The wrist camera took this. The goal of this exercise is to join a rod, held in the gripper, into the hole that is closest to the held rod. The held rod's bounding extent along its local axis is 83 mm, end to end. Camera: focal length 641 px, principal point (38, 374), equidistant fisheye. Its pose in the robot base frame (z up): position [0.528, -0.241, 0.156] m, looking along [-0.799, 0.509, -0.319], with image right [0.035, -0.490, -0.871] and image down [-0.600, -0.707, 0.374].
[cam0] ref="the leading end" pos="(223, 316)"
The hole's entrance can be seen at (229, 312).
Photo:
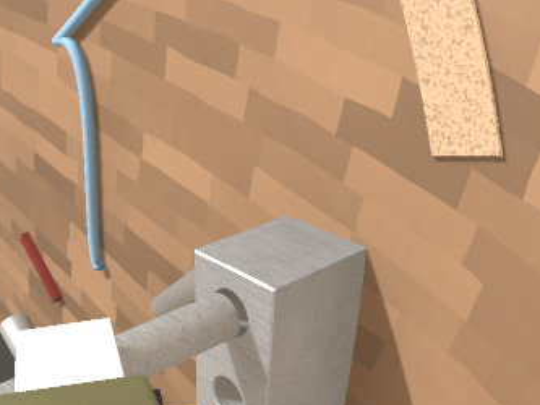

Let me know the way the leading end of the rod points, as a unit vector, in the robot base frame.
[0.00, 0.00, -1.00]
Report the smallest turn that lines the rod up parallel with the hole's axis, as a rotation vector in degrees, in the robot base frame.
[0, 0, 0]
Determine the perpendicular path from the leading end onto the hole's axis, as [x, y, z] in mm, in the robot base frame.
[0.0, 0.1, 0.0]
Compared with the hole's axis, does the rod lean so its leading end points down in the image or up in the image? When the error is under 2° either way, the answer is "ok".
ok
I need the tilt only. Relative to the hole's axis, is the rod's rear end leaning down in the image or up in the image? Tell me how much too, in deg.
0°
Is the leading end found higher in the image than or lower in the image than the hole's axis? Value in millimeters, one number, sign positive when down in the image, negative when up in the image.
0.0
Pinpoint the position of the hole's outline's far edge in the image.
(217, 318)
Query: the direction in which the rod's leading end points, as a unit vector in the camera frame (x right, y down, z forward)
[0.87, -0.37, 0.32]
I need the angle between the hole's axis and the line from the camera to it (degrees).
54°
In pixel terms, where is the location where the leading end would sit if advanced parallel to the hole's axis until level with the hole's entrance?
(229, 313)
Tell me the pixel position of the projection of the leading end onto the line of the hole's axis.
(223, 315)
